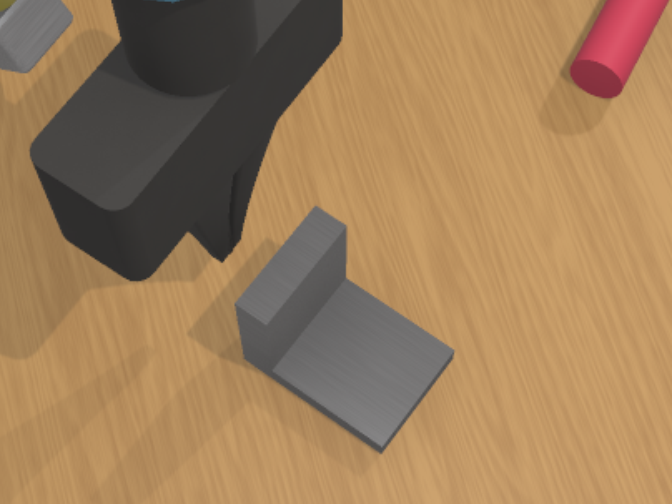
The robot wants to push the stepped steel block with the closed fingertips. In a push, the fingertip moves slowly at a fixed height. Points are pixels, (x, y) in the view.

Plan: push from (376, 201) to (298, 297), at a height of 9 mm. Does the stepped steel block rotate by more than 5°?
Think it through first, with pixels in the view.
In the view, it goes mostly down.
The center of mass is at (320, 322). Projected to the push's height, it's at (320, 332).
The push's line passes left of the center of mass.
Pushing down, left of the center of mass, turns it counterclockwise.
Answer: Yes
